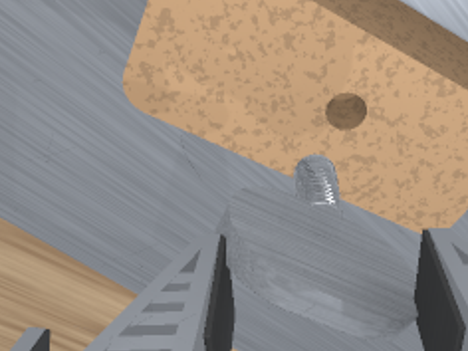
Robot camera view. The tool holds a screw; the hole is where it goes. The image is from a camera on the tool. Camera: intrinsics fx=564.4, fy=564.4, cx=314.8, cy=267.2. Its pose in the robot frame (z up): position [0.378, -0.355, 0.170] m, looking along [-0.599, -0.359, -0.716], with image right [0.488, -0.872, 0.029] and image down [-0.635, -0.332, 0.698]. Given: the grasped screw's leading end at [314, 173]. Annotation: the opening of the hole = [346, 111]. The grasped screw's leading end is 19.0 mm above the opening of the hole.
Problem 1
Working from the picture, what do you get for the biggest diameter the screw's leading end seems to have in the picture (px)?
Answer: 41 px
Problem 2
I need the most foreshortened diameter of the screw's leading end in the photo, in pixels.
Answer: 37 px
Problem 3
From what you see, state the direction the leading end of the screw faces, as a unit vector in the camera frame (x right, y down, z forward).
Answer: [-0.04, -0.58, 0.81]
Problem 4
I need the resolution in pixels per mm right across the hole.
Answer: 4.0
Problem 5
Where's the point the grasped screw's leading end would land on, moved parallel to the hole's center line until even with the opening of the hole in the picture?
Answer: [312, 130]
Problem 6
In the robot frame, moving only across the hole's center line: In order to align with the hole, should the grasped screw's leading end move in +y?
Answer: no
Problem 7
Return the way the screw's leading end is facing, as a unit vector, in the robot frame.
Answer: [-0.13, -0.06, -0.99]
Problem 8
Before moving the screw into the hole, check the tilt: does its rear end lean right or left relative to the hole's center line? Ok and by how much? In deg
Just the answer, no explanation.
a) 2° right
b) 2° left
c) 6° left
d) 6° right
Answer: a
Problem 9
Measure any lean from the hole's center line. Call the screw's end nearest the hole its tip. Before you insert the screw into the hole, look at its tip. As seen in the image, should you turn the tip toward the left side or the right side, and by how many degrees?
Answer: The right side, 2 degrees
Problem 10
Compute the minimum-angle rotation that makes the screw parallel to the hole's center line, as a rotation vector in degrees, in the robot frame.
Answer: [3, -8, 0]
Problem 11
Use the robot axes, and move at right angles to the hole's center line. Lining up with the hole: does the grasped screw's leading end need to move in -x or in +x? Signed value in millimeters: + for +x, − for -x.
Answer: 8
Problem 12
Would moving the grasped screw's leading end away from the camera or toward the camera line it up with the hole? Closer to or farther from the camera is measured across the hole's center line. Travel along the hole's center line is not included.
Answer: toward
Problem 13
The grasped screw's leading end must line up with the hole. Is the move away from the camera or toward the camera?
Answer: toward
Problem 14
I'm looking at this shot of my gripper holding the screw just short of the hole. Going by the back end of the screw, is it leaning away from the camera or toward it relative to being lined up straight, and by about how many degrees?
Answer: Toward the camera, 8°
